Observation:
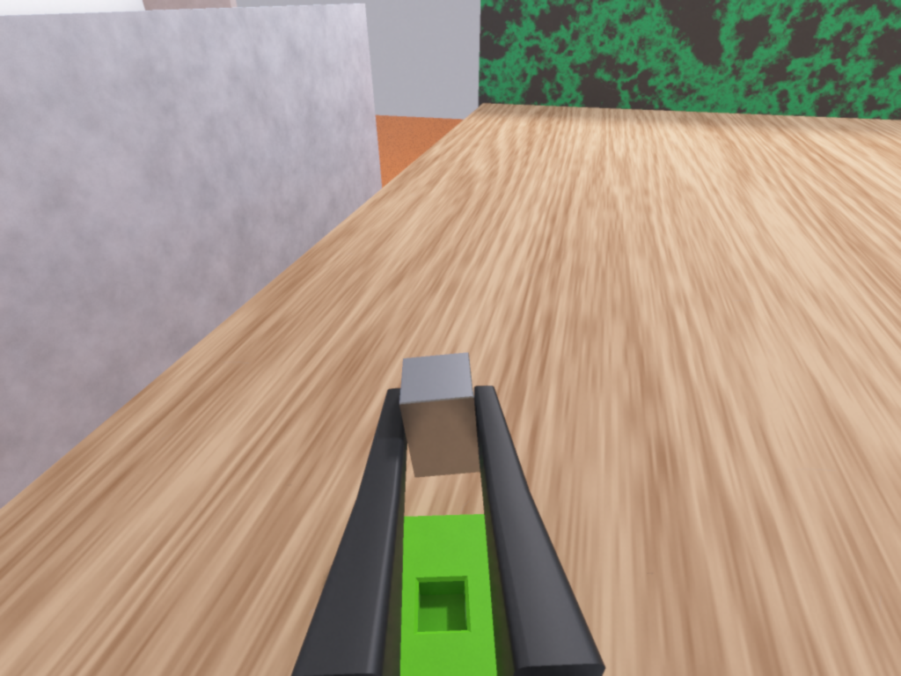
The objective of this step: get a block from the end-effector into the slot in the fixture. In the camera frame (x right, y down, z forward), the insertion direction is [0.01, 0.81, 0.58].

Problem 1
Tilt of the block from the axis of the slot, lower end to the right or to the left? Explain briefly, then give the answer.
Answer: Lower end at (446, 450)
20 mm back along its center line: (438, 396)
If it were straight, that would be at (445, 396)
The difference has a component of 6.6 px to the left
At about 4.03 px/mm, that's 6.6 / 4.03 = 1.6 mm
Its tail end leans asin(1.6 / 20) = 5° that way, so its lower end points to the right
Final answer: right
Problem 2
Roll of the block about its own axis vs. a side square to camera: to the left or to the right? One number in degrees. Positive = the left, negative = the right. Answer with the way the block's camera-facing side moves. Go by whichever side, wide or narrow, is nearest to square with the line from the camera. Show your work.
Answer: Across its lower end, its midline runs from (415, 453) to (477, 447)
Square to the camera, that would run from (415, 454) to (477, 445)
So it's rolled about 5° to the left
Final answer: +5
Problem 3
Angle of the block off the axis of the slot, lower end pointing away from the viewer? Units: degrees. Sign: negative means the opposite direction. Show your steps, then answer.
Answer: Lower end at (446, 450)
20 mm back along its center line: (438, 396)
If it were straight, that would be at (445, 396)
The difference has a component of 0.4 px away from the viewer
At about 2.75 px/mm, that's 0.4 / 2.75 = 0.1 mm
Its tail end leans asin(0.1 / 20) = 0° that way
Final answer: 0
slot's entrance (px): (442, 603)
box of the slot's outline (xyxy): [417, 579, 467, 630]
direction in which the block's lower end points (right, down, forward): [0.09, 0.81, 0.58]
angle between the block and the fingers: 91°
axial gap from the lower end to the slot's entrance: 85.8 mm
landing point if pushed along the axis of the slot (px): (449, 603)
